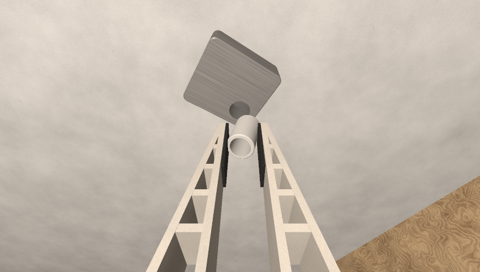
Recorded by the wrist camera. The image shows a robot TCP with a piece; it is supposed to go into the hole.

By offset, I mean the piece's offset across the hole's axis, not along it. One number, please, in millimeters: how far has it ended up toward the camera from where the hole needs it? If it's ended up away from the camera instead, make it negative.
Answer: +5 mm
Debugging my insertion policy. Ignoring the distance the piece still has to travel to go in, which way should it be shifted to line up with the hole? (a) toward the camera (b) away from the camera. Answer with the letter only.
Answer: b
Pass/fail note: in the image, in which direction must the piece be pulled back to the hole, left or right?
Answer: Left
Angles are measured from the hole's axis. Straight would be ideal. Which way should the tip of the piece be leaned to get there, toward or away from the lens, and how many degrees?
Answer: Toward the lens, 8°
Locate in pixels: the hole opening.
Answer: [239, 110]
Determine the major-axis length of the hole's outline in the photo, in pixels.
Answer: 21 px
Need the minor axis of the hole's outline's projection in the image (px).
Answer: 18 px
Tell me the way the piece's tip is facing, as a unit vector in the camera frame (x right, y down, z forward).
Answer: [0.19, -0.48, 0.86]
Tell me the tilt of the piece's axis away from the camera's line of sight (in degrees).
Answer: 28°
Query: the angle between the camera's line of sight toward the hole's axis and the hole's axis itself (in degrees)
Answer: 30°
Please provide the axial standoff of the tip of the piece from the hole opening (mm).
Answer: 31 mm
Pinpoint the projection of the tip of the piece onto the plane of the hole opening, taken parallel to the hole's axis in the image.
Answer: [247, 105]
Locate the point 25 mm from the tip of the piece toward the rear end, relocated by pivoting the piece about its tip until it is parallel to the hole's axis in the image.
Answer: [248, 148]
